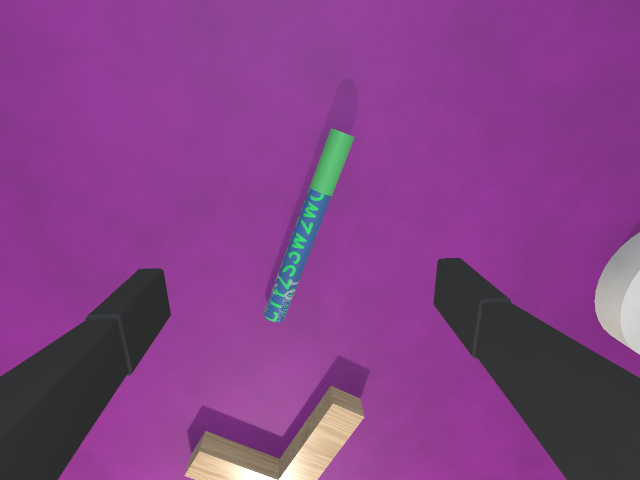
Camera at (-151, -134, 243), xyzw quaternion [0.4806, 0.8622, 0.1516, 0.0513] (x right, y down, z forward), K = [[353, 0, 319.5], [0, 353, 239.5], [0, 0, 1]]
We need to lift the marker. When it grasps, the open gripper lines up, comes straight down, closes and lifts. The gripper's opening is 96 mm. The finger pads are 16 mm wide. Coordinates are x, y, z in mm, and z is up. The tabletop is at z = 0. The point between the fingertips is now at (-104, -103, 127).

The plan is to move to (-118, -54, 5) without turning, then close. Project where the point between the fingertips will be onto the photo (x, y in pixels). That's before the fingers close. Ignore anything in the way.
(371, 228)

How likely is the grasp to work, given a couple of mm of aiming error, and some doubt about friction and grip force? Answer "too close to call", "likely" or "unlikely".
unlikely

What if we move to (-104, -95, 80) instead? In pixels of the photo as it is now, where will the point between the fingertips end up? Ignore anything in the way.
(316, 252)

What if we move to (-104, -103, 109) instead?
(303, 268)
